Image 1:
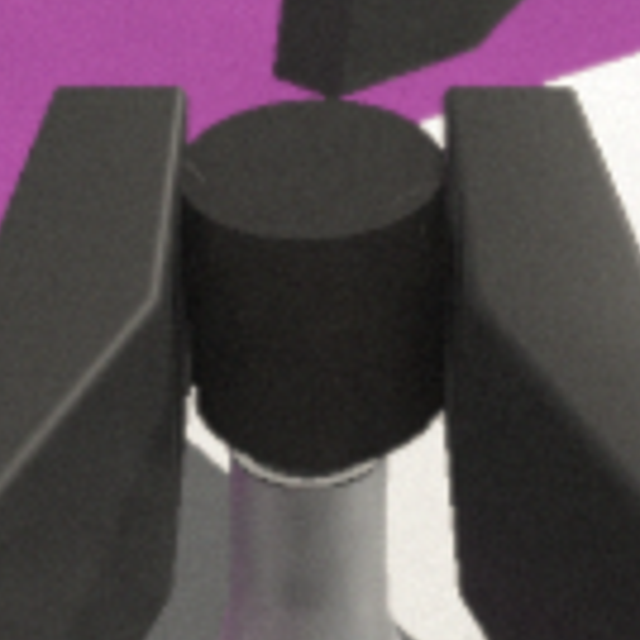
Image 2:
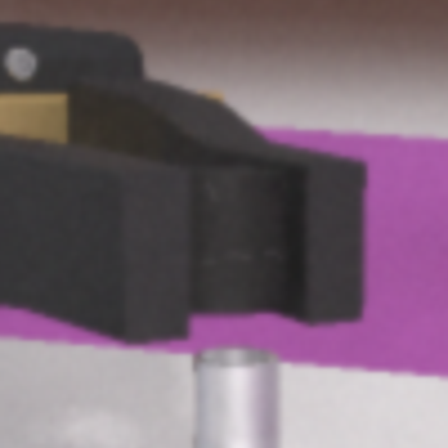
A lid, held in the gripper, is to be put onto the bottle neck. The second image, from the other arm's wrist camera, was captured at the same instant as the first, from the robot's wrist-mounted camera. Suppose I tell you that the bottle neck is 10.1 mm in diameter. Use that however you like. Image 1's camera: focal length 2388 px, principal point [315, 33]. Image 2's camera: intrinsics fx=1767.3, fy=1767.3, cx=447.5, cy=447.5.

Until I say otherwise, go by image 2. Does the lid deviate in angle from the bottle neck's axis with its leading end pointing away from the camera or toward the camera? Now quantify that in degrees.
toward, 4 deg
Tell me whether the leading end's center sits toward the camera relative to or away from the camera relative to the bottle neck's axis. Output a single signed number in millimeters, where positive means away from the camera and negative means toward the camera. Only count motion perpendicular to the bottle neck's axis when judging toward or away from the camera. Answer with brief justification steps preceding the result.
Image 2: leading end at [220, 308], bottle neck at [236, 355]
Image 1: leading end at [319, 392], bottle neck at [308, 440]
Let g be the gap along the axis, d the offset away from image 2's camera, and s the offset to the right in image 2
s ≈ -1.9 mm
In image 2 it looks 5.6 mm out along the axis: 0.98 g + 0.21 d = 5.6
In image 1 it looks 2.9 mm out along the axis: 0.83 g - 0.49 d + 0.28 s = 2.9
Solving: g = 5.3 mm, d = 2.0 mm
Final answer: 2.0
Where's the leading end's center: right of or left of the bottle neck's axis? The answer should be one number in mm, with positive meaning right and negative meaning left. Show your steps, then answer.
Leading end at [220, 308], bottle neck at [236, 355]
Gap along the axis ≈ 5.3 mm
Pushed straight on, it lands at [220, 352]
Its miss has a component of 16.5 px left
Scale that way ≈ 8.5 px/mm
Offset = 16.5 / 8.5 = 1.9 mm
Final answer: -1.9
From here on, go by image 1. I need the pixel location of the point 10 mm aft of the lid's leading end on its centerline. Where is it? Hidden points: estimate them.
[314, 254]
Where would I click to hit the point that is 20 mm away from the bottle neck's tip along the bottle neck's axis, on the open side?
[307, 156]
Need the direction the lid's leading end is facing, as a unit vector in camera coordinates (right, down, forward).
[0.03, 0.88, 0.48]
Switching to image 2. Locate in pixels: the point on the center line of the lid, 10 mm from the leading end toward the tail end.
[219, 223]
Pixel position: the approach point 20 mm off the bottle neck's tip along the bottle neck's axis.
[236, 186]
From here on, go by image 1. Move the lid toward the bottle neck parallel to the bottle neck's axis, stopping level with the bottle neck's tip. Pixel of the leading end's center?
[319, 465]
